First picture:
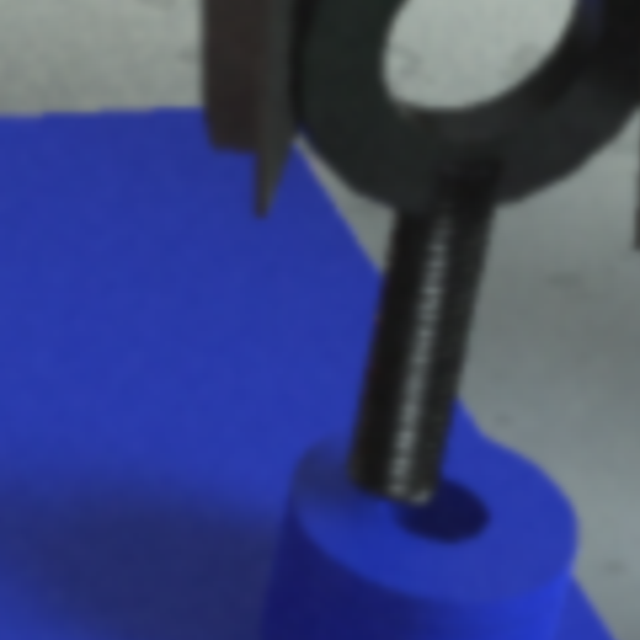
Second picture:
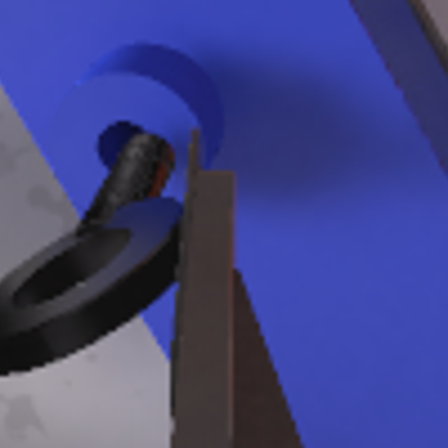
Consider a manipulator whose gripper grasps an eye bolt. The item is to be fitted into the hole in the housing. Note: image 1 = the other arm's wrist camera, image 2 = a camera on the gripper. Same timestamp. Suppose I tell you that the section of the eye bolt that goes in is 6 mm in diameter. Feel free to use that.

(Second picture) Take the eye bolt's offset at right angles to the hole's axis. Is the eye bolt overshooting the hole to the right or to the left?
right
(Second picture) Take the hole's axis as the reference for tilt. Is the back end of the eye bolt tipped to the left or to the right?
right
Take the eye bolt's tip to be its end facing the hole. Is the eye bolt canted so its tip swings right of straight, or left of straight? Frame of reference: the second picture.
Left
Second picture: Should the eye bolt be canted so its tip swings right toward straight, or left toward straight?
Right
